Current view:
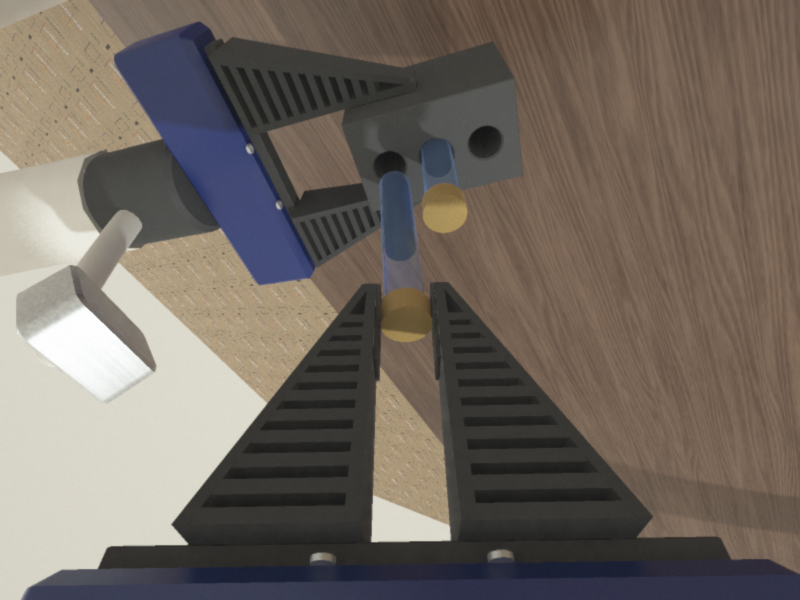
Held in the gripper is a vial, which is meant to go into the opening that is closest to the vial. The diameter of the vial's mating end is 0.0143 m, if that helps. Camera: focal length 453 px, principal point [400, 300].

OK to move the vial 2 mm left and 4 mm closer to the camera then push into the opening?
No. Swing the vial's rear end 3° left, pivoting on its tip. Then make that move, and push it straight in.
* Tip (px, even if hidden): [394, 183]
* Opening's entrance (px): [389, 167]
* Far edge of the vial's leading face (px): [394, 195]
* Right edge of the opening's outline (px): [406, 167]
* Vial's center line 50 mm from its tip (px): [400, 249]
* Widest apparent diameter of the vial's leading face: 27 px
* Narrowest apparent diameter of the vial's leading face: 24 px
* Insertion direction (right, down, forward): [-0.01, -0.69, 0.73]
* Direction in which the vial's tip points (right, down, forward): [-0.05, -0.70, 0.71]
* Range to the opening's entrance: 22.5 cm
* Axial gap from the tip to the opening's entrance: 7 mm
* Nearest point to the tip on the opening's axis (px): [389, 175]
